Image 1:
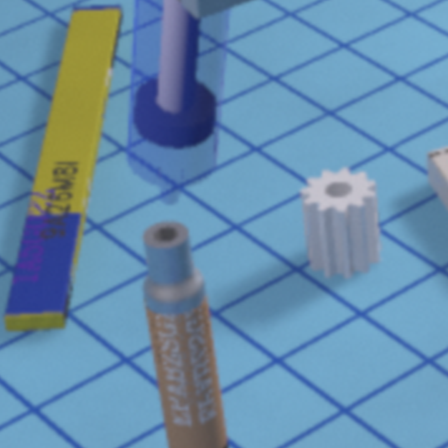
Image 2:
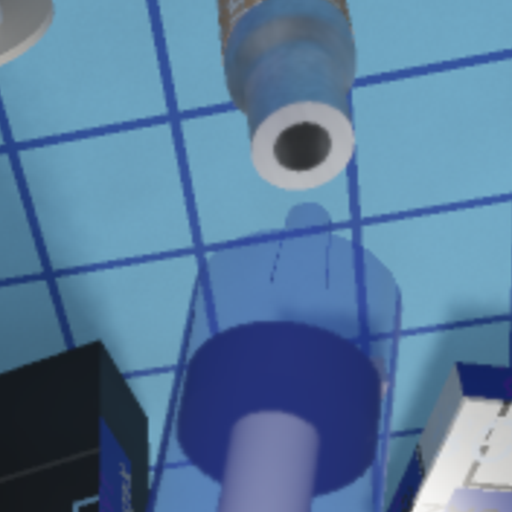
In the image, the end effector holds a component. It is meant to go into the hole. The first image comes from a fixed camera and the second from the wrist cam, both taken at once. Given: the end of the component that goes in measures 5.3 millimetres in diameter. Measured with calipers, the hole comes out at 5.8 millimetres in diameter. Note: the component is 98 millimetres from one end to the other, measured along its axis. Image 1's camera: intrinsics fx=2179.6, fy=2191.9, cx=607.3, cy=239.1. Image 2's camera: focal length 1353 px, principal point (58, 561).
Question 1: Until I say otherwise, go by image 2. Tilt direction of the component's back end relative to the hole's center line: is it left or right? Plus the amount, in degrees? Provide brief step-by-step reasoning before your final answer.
Tip at (309, 218)
30 mm back along its center line: (271, 458)
If it were straight, that would be at (341, 438)
The difference has a component of 73.0 px left
At about 11.92 px/mm, that's 73.0 / 11.92 = 6.1 mm
Its back end leans asin(6.1 / 30) = 12° that way, so its tip points right
So: left, 12°

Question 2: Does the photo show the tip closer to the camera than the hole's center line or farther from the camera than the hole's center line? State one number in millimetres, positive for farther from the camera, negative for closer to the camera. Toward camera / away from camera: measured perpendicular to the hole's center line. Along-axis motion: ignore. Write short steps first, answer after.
Image 2: tip at (309, 218), hole at (302, 147)
Image 1: tip at (169, 198), hole at (165, 234)
Let g be the gap along the axis, d the offset away from image 2's camera, and s the offset to the right in image 2
s ≈ -0.4 mm
In image 2 it looks 6.8 mm out along the axis: 0.57 g + 0.82 d = 6.8
In image 1 it looks 7.8 mm out along the axis: 0.82 g + 0.3 d + 0.49 s = 7.8
Solving: g = 9.0 mm, d = 2.0 mm
So: 2.0

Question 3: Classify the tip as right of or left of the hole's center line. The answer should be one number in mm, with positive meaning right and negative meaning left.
-0.4

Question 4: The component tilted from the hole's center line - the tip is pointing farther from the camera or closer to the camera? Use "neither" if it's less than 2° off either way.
closer
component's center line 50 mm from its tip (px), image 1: (181, 18)
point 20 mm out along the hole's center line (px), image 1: (154, 160)
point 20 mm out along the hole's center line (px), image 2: (321, 274)
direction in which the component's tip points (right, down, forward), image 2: [0.20, -0.83, 0.52]
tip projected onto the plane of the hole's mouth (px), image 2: (300, 164)
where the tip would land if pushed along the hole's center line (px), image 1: (174, 231)
